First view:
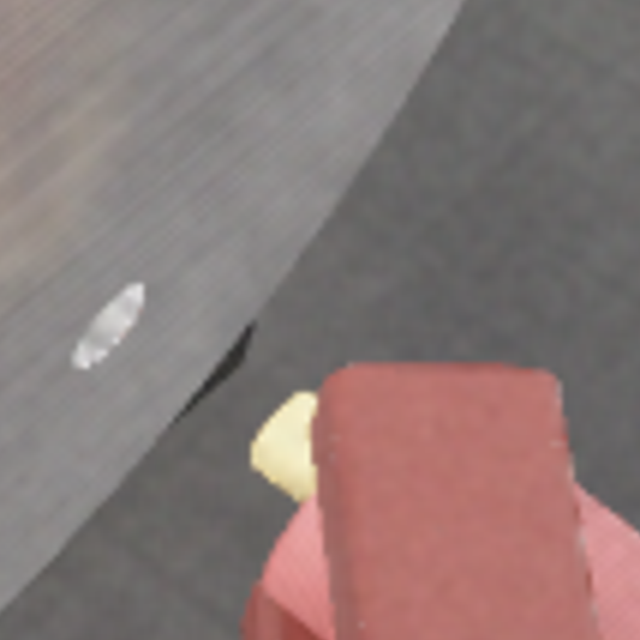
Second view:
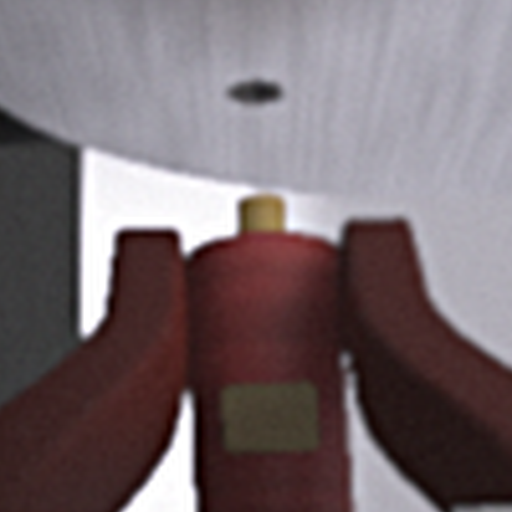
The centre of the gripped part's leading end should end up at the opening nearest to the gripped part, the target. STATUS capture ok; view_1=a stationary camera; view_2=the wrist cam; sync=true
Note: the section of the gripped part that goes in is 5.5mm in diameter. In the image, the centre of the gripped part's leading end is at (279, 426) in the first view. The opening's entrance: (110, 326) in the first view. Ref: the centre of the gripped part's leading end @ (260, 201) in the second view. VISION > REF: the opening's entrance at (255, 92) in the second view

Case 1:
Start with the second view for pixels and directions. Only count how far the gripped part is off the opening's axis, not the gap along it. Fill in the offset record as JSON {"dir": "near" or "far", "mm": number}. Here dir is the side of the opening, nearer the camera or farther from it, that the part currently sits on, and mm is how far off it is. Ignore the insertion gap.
{"dir": "far", "mm": 2.0}
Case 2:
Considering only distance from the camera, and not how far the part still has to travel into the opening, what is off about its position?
It is too far from the camera
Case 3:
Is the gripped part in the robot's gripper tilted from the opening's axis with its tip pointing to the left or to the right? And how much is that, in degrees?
0 deg
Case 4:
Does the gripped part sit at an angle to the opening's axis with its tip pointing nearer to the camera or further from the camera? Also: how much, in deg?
0 deg
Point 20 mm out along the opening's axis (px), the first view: (367, 535)
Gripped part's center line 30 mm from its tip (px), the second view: (272, 483)
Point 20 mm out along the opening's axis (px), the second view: (262, 271)
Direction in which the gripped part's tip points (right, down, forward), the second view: [-0.04, -0.90, 0.44]
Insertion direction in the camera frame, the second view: [-0.04, -0.90, 0.44]
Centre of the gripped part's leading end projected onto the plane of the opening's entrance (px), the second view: (256, 100)
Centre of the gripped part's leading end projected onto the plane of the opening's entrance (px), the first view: (132, 307)
